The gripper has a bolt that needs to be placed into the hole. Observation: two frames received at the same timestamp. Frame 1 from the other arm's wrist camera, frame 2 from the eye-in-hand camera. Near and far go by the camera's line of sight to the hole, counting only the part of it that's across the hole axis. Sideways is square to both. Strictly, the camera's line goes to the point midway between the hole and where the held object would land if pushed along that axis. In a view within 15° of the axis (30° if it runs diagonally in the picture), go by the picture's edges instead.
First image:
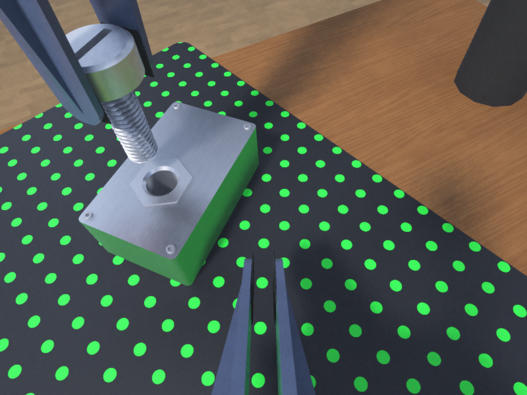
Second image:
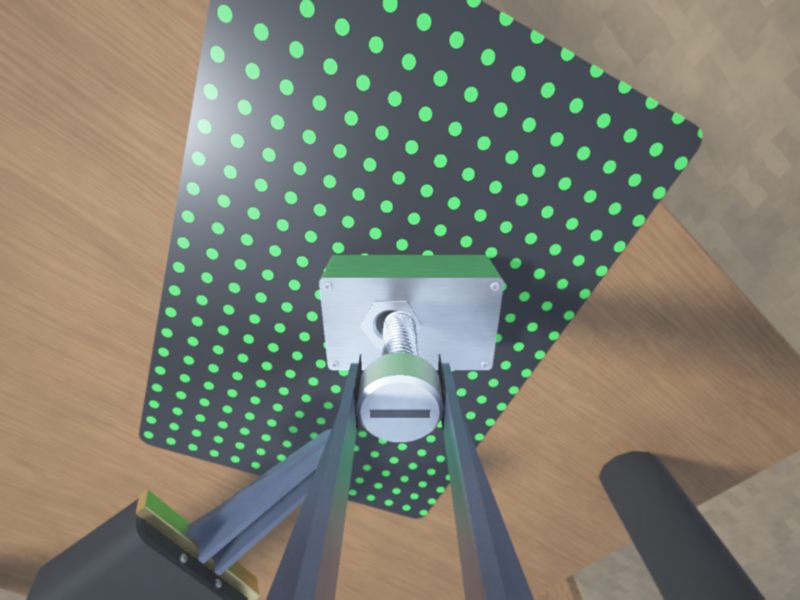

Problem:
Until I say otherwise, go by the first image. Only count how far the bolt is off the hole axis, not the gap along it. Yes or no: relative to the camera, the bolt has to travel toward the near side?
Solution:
Yes
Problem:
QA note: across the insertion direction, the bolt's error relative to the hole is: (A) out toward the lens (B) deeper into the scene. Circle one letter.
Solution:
B
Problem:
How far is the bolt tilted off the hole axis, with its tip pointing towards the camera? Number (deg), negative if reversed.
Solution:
0.0
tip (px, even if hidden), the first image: (143, 152)
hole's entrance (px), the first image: (160, 180)
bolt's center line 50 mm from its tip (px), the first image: (112, 89)
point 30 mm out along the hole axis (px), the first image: (146, 150)
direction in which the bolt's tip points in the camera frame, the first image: [0.04, 0.56, 0.83]
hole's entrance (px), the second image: (391, 325)
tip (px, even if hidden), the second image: (400, 324)
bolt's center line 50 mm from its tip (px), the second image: (400, 376)
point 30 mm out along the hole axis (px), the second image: (389, 351)
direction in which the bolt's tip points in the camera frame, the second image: [0.00, -0.45, 0.89]
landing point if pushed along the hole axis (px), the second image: (400, 311)
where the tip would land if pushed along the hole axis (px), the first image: (151, 169)
